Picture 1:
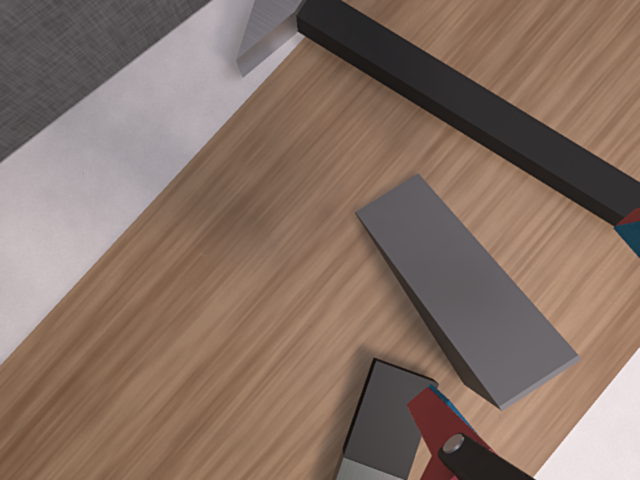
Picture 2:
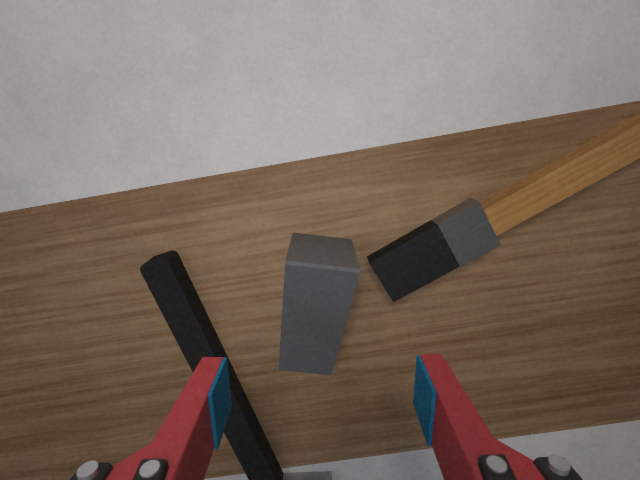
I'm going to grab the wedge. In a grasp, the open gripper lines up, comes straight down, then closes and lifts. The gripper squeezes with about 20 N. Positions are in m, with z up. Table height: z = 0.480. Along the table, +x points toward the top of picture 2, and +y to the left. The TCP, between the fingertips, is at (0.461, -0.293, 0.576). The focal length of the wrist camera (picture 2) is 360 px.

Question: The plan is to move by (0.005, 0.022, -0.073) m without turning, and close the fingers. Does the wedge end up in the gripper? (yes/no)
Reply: no

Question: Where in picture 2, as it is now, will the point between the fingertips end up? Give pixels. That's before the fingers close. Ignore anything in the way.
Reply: (283, 288)
